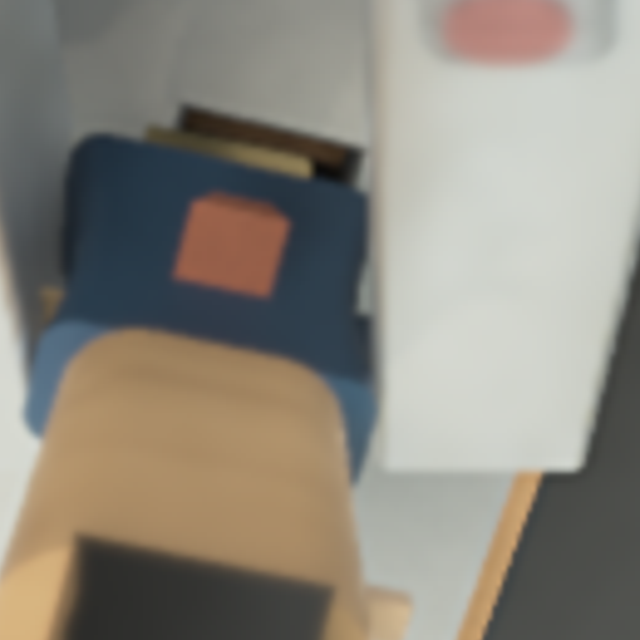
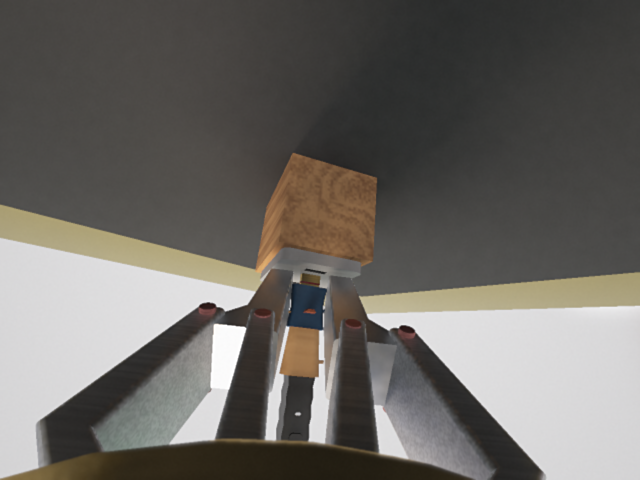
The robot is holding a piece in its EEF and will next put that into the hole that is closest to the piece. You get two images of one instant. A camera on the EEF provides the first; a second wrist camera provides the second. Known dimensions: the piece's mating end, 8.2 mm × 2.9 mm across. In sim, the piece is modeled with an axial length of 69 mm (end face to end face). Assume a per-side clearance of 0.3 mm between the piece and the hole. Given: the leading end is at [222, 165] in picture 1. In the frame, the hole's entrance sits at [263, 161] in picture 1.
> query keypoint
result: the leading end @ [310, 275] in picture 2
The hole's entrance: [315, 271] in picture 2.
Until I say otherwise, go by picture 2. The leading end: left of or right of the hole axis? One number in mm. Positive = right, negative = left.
-2.0

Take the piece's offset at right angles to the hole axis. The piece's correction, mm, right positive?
2.0 mm

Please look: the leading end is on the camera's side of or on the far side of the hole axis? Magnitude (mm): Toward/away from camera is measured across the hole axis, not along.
1.0 mm to the camera's side

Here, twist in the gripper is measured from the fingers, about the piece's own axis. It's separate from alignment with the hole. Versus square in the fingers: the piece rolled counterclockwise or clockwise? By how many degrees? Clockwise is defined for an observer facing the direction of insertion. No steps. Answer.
14° clockwise
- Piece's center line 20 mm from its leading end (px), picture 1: [202, 384]
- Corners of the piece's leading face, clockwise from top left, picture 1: [151, 124], [305, 158], [292, 205], [139, 171]
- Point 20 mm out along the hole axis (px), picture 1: [249, 377]
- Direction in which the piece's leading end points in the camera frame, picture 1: [0.00, -0.50, 0.87]
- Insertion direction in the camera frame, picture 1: [0.00, -0.50, 0.87]
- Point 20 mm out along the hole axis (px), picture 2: [310, 318]
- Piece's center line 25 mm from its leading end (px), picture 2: [303, 335]
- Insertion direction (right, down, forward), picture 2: [0.10, -0.94, 0.33]
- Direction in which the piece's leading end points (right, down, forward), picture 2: [0.10, -0.94, 0.33]
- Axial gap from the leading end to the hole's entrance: 2.1 mm
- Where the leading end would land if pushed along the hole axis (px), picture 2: [311, 270]
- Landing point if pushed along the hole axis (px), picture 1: [223, 145]

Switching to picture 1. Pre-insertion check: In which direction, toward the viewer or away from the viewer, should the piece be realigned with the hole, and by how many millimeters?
Away from the viewer, 0.8 mm

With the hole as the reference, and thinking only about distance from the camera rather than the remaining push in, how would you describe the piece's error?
Closer to the camera than the target

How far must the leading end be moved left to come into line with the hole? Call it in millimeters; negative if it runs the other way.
-2.1
